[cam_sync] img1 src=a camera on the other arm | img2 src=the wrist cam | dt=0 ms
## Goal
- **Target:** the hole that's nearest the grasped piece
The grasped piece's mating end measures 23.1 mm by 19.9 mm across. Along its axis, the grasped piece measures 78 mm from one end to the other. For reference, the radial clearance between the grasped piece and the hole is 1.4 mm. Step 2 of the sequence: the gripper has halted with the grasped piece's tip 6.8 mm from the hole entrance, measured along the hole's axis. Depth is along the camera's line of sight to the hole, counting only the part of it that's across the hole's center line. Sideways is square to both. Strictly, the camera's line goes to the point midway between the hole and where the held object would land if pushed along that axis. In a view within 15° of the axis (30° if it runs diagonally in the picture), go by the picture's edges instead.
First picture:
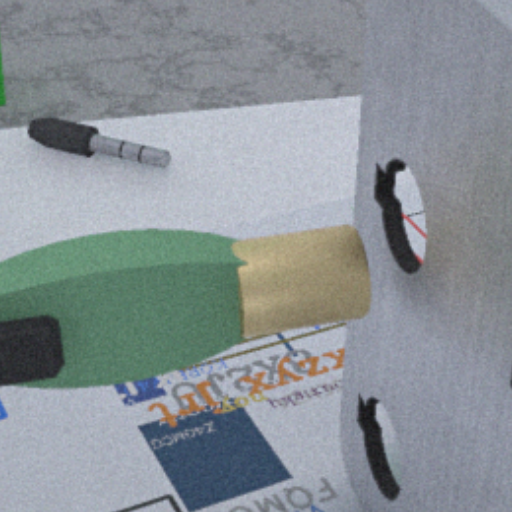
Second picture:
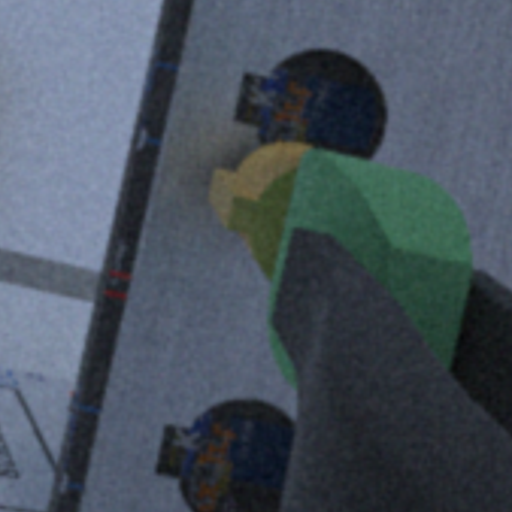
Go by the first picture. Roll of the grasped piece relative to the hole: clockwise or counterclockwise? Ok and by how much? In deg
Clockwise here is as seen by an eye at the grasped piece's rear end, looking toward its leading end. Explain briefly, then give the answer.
Across its leading end, its midline runs from (357, 306) to (358, 233)
Matched to the hole, that would run from (357, 306) to (358, 233)
So it's rolled about 0°
=> 0°
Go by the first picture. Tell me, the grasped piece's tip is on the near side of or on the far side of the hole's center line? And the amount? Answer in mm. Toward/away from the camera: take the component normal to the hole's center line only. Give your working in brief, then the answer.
The first picture: leading end at (358, 270), hole at (402, 216)
The second picture: leading end at (287, 200), hole at (321, 115)
Let g be the gap along the axis, d the offset away from the first picture's camera, and s the offset downward in the first picture
s ≈ 9.5 mm
In the first picture it looks 10.8 mm out along the axis: 0.93 g + 0.36 d - 0.01 s = 10.8
In the second picture it looks -1.4 mm out along the axis: 0.29 g - 0.74 d + 0.61 s = -1.4
Solving: g = 6.9 mm, d = 12.4 mm
=> 12.4 mm to the far side
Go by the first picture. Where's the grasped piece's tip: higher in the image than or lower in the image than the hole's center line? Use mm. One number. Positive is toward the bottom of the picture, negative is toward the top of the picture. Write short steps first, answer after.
Leading end at (358, 270), hole at (402, 216)
Gap along the axis ≈ 6.8 mm
Pushed straight in, it lands at (388, 265)
Its miss has a component of 46.4 px toward the bottom of the picture
Scale that way ≈ 4.87 px/mm
Offset = 46.4 / 4.87 = 9.5 mm
=> 9.5
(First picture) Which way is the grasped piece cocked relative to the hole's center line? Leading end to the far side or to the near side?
near side
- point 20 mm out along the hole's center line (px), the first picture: (308, 230)
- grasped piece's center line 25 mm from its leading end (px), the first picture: (240, 288)
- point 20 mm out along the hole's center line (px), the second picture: (356, 126)
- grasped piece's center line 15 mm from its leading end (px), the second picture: (303, 217)
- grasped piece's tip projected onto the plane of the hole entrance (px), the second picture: (277, 193)
